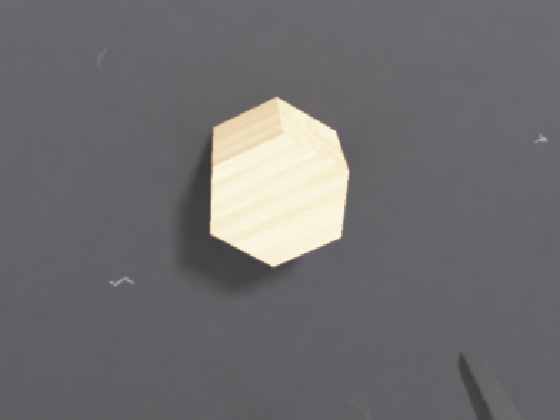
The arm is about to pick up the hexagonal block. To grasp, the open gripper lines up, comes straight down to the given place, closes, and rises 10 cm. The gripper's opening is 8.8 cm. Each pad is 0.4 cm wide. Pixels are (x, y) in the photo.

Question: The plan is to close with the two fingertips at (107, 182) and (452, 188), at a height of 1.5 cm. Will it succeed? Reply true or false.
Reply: true
